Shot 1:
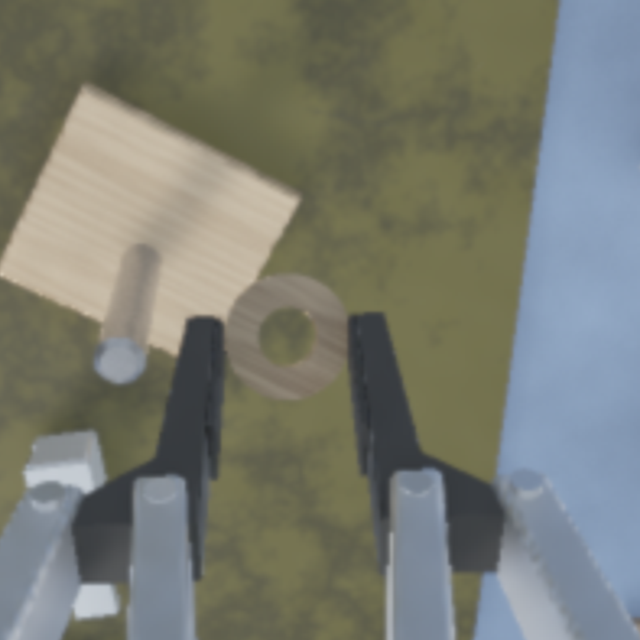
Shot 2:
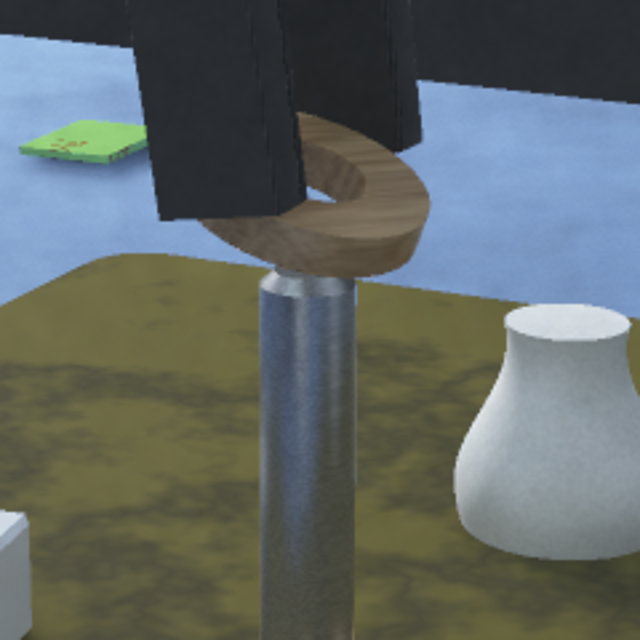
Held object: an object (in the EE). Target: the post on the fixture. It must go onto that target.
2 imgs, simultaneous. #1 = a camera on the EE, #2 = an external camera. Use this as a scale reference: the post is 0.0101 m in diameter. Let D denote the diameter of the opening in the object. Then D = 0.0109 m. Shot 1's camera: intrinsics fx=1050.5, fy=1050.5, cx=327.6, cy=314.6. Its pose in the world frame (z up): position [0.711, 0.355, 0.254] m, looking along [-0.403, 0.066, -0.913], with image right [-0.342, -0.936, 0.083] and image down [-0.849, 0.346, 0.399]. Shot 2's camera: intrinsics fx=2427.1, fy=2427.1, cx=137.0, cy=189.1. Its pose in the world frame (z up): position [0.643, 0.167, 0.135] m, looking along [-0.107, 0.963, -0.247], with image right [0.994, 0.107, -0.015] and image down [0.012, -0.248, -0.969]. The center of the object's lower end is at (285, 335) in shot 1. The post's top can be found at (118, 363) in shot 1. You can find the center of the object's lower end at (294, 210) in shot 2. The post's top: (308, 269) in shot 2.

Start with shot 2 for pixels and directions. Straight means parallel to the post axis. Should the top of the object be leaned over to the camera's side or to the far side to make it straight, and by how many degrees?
To the far side, 13 degrees.

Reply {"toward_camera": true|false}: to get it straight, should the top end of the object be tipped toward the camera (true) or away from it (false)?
{"toward_camera": false}

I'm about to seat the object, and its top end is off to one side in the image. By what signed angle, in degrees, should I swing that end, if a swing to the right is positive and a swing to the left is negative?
-16°

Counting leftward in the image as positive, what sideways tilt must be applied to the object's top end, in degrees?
16°

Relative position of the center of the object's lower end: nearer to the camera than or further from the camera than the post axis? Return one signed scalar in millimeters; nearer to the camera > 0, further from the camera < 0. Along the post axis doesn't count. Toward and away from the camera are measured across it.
+34.5

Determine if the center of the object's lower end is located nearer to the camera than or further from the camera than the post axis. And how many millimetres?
nearer, 34.5 mm

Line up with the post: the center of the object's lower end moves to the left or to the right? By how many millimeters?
right, 1.3 mm

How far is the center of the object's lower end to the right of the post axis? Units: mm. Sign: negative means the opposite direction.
-1.3
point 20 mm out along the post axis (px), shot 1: (108, 412)
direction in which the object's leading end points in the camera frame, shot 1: [-0.17, -0.05, 0.98]
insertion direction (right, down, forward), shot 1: [-0.08, -0.40, 0.91]
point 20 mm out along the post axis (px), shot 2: (308, 81)
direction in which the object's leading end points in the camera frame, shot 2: [-0.25, 0.85, 0.46]
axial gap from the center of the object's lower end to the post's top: 15.5 mm
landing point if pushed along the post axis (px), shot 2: (294, 376)
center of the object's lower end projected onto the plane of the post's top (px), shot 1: (281, 302)
